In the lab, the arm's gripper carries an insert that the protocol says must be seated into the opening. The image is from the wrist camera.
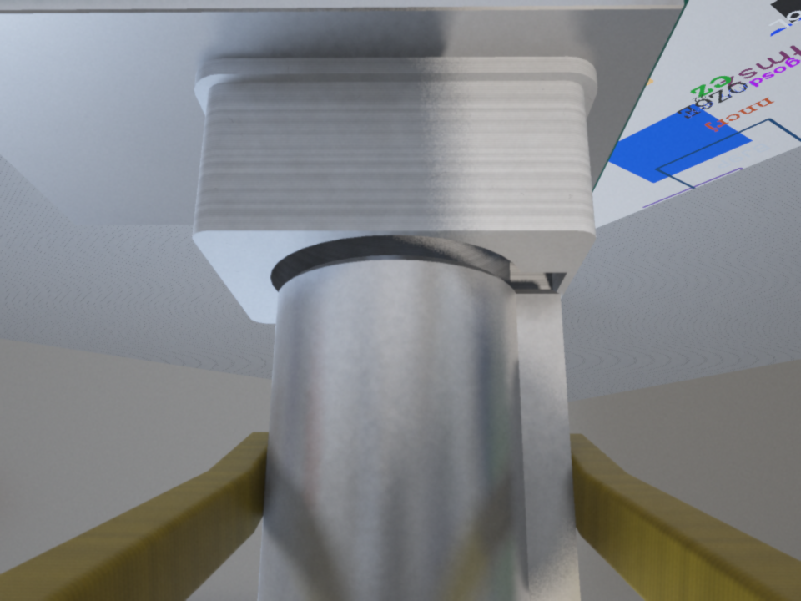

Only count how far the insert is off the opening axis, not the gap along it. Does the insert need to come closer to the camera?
Yes.
